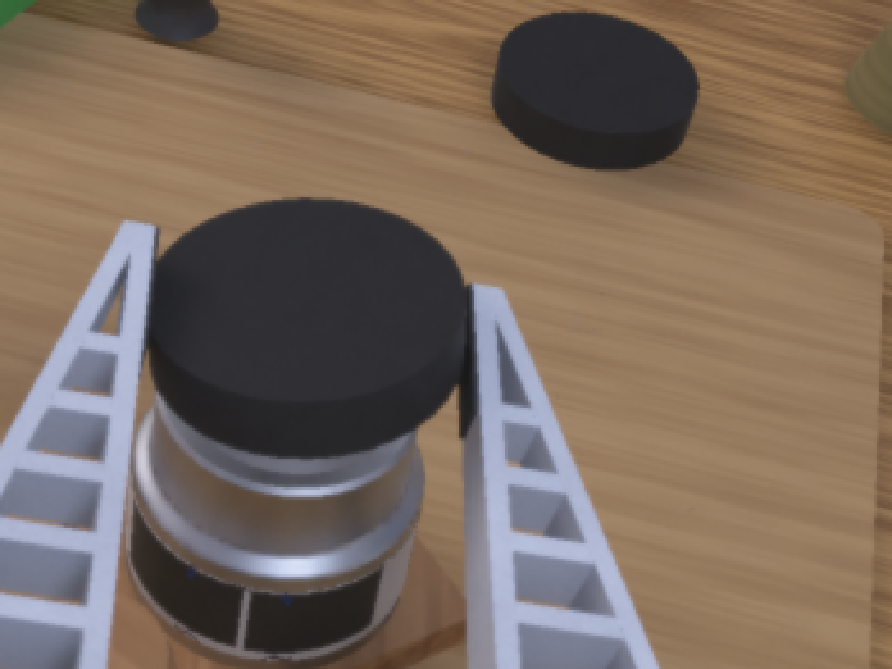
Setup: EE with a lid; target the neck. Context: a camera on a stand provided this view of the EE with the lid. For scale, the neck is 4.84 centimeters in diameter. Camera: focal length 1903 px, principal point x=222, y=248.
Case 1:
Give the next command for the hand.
Swing the lid's tail end 7 degrees right and 4 degrees closer to the camera, pivoting on its bottom. Move the lid 0.17 cm left and 1.27 cm farther from the camera. Then slide it straight on.

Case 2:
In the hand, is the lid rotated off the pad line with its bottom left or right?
Right
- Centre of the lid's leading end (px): x=305, y=350
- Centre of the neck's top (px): x=289, y=390
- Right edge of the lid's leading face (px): x=463, y=358
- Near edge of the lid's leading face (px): x=288, y=460
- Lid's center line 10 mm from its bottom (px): x=304, y=304
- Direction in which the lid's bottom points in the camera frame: [0.04, 0.79, 0.61]
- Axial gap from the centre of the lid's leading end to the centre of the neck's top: 2.33 cm
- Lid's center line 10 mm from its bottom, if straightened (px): x=312, y=308
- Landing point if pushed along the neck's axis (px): x=291, y=443
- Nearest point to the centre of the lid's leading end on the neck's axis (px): x=303, y=297
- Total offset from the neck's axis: 1.28 cm
